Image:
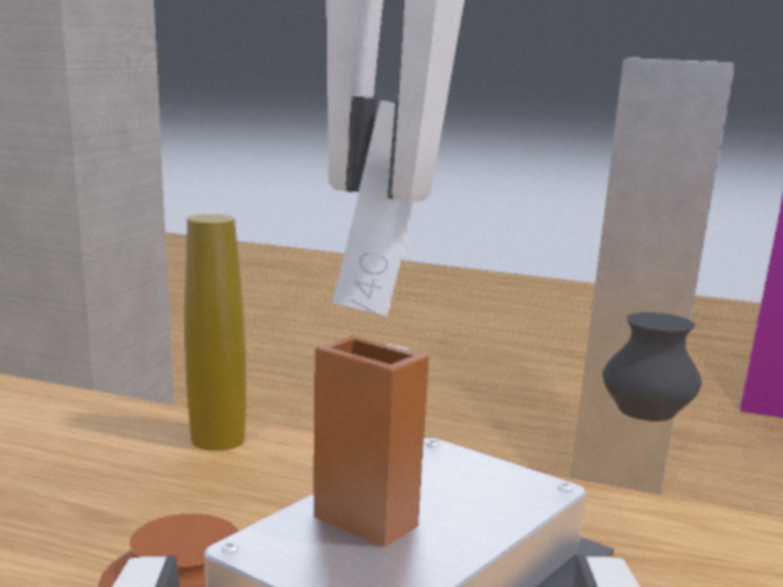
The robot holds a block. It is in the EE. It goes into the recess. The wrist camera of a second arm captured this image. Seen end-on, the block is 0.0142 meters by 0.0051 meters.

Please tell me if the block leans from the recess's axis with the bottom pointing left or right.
left
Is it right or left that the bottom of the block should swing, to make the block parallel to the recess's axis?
right
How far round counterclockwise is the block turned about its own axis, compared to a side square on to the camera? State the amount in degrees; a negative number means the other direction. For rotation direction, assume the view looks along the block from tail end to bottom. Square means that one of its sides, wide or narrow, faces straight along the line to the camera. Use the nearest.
-5.7
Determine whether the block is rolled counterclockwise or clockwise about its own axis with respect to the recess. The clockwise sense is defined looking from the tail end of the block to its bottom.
counterclockwise
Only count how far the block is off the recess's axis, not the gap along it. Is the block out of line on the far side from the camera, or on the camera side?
On the far side from the camera, 24 mm.
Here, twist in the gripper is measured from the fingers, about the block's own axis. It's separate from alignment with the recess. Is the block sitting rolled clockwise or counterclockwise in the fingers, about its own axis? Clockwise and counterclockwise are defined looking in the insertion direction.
counterclockwise
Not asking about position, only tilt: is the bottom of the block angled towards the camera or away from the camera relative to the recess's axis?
towards
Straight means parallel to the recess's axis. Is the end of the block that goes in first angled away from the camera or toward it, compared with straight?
toward
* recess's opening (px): (371, 351)
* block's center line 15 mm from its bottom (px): (373, 253)
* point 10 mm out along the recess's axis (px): (373, 311)
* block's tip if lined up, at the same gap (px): (372, 337)
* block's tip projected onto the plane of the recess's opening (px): (359, 323)
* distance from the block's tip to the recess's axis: 24 mm
